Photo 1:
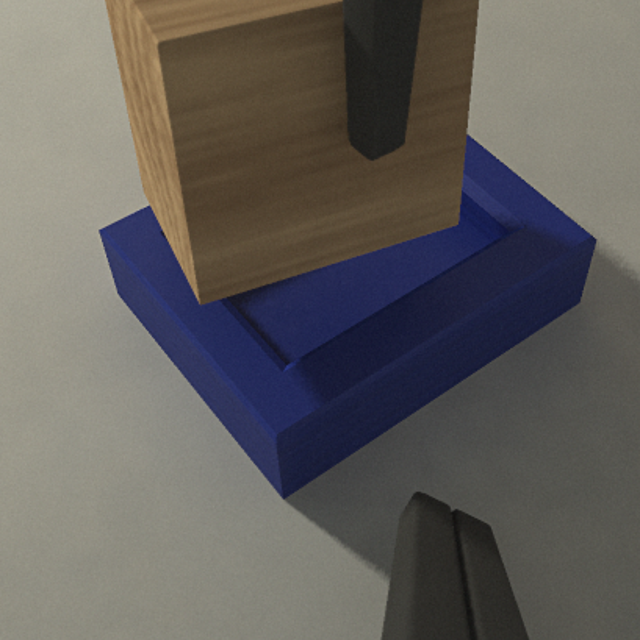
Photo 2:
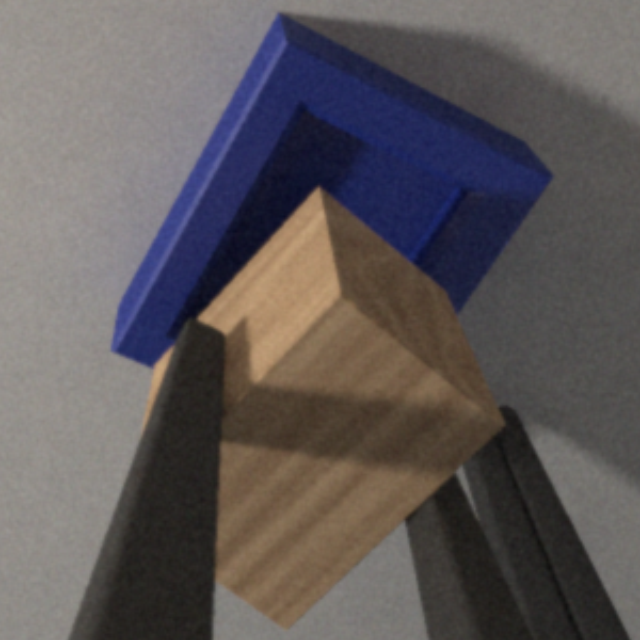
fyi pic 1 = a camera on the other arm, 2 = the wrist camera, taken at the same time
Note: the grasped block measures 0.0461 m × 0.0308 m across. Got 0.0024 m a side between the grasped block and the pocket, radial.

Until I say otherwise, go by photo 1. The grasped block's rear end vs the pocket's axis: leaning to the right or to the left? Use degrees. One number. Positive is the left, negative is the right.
0

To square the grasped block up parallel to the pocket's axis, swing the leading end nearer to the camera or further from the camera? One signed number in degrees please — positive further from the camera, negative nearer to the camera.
6

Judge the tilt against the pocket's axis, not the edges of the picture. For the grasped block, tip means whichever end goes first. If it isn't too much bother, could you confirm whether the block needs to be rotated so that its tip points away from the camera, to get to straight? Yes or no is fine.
Yes

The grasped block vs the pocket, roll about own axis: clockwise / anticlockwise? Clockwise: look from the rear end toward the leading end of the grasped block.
Clockwise

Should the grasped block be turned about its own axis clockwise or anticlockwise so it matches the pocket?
Anticlockwise

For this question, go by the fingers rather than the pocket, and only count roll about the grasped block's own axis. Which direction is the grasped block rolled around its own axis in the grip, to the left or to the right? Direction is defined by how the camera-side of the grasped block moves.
Left

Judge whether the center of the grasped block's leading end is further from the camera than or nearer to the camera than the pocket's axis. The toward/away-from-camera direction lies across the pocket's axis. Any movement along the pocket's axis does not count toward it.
Nearer

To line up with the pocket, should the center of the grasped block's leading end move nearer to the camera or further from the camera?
Further
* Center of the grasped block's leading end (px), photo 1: (299, 209)
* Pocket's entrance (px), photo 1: (344, 228)
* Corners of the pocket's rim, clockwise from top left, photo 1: (174, 233), (392, 122), (511, 224), (285, 358)
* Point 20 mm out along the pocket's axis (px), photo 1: (342, 147)
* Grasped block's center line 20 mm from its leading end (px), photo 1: (293, 112)
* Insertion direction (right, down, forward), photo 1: [-0.02, 0.62, 0.79]
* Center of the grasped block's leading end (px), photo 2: (298, 327)
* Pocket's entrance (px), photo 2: (321, 266)
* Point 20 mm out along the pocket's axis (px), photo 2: (332, 320)
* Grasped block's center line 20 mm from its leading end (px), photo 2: (303, 380)
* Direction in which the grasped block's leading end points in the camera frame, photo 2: [0.00, -0.31, 0.95]
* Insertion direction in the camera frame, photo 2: [-0.04, -0.39, 0.92]
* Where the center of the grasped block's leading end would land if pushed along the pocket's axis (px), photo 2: (294, 301)
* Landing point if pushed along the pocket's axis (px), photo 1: (301, 247)

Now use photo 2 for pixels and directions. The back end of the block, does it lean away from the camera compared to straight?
No

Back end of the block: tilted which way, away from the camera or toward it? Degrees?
Toward the camera, 5°
